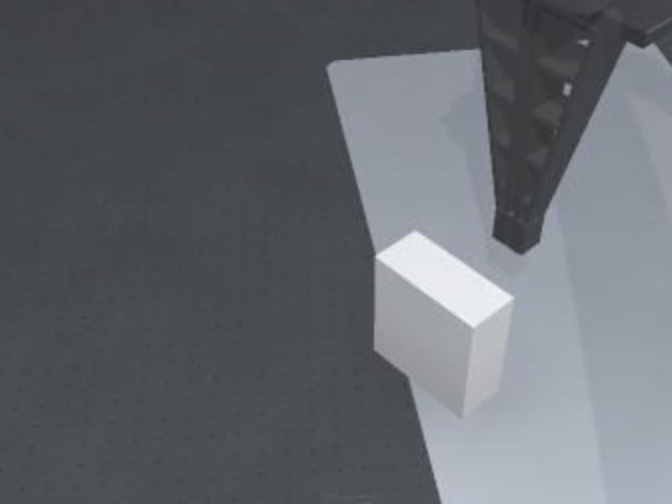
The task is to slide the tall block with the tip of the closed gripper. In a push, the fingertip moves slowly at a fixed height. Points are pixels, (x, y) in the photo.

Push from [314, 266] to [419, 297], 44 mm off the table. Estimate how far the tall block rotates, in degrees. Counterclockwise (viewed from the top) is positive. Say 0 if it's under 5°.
0

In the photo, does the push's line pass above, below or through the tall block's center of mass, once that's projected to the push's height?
Through it

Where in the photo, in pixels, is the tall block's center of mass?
[438, 325]

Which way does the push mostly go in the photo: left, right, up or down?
right
